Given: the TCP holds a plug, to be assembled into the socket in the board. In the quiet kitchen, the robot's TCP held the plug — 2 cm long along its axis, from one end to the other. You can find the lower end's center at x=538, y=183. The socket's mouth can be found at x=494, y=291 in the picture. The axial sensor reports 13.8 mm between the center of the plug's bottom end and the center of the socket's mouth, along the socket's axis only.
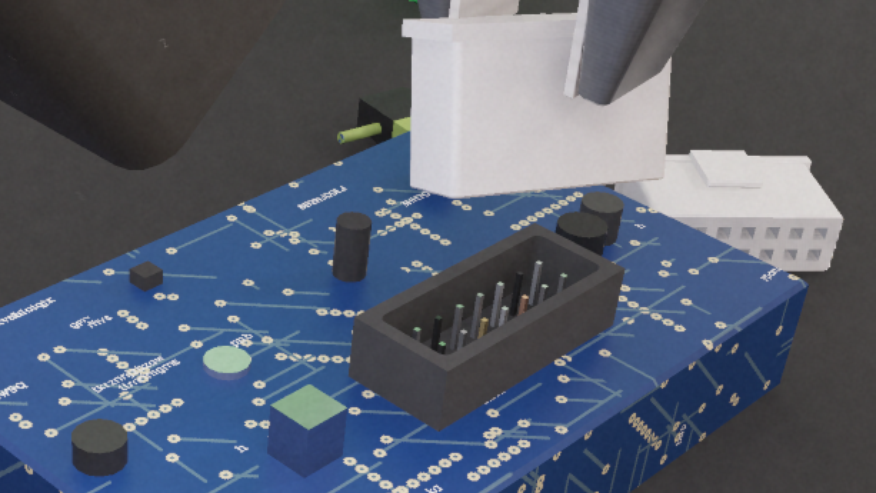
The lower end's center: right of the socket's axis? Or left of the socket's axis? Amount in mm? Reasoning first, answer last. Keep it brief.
Lower end at x=538, y=183, socket at x=494, y=291
Gap along the axis ≈ 13.8 mm
Pushed straight in, it lands at x=522, y=275
Its miss has a component of 25.3 px right
Scale that way ≈ 7.68 px/mm
Offset = 25.3 / 7.68 = 3.3 mm
Answer: 3.3 mm right

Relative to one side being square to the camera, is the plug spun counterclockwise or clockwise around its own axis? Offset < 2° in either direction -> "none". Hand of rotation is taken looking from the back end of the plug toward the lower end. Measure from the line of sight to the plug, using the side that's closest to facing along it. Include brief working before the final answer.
Across its lower end, its midline runs from x=429, y=193 to x=641, y=173
Square to the camera, that would run from x=411, y=180 to x=669, y=185
So it's rolled about 35° counterclockwise
Answer: counterclockwise

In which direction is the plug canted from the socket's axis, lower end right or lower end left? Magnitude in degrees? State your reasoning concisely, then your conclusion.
Lower end at x=538, y=183
20 mm back along its center line: x=544, y=21
If it were straight, that would be at x=564, y=35
The difference has a component of 21.6 px left
At about 8.29 px/mm, that's 21.6 / 8.29 = 2.6 mm
Its back end leans asin(2.6 / 20) = 7° that way, so its lower end points right
Answer: 7° right

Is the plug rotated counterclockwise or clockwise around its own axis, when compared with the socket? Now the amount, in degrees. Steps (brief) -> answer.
Across its lower end, its midline runs from x=429, y=193 to x=641, y=173
Matched to the socket, that would run from x=458, y=198 to x=610, y=168
So it's rolled about 19° clockwise
Answer: 19° clockwise

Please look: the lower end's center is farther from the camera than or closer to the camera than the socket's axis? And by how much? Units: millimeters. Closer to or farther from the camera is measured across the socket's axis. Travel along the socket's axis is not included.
5.1 mm farther

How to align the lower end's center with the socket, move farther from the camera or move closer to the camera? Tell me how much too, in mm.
5.1 mm closer

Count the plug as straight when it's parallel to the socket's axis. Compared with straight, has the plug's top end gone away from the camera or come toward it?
Away

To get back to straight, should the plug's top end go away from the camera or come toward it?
Toward

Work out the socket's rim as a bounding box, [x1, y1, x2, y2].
[377, 233, 603, 357]

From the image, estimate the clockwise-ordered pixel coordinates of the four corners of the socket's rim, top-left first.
x=377, y=318, x=537, y=233, x=603, y=267, x=445, y=357

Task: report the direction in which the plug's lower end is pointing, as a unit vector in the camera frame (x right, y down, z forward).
[0.01, 0.96, 0.29]

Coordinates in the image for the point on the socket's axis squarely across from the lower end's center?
x=509, y=198

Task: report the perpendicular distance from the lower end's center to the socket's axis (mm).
6.1
